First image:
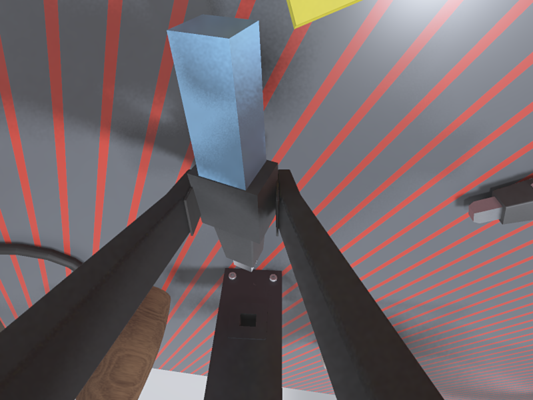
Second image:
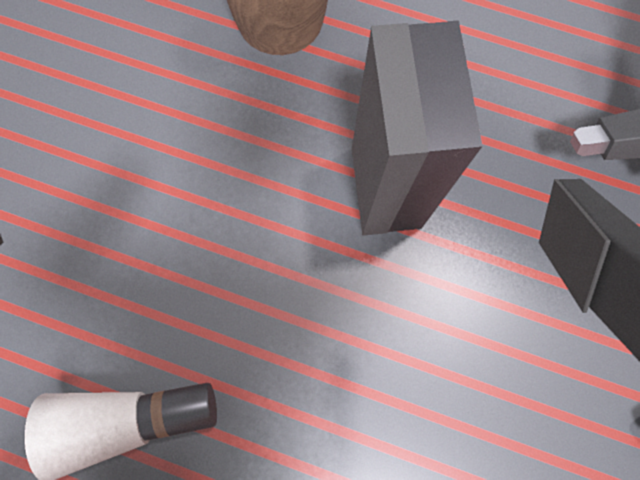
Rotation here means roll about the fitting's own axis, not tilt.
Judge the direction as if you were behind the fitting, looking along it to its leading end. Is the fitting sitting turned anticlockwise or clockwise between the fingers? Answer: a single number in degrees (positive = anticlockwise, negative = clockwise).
-23
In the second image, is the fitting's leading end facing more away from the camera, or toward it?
Toward
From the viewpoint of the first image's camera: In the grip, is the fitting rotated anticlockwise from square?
No
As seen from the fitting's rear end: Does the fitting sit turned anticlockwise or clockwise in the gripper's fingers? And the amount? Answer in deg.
23 degrees clockwise
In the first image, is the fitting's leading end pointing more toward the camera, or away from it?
Away
